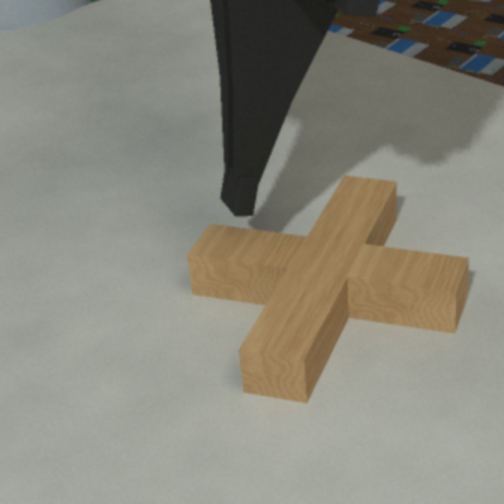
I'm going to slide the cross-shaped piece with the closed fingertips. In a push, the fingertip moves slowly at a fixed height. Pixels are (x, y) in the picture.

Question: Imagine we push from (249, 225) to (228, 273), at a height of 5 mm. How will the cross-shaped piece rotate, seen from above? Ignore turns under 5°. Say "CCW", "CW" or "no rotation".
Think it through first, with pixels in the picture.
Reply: In the picture, it goes mostly down.
The center of mass is at (327, 276). Projected to the push's height, it's at (328, 284).
The push's line passes left of the center of mass.
Pushing down, left of the center of mass, turns it counterclockwise.
Answer: CCW
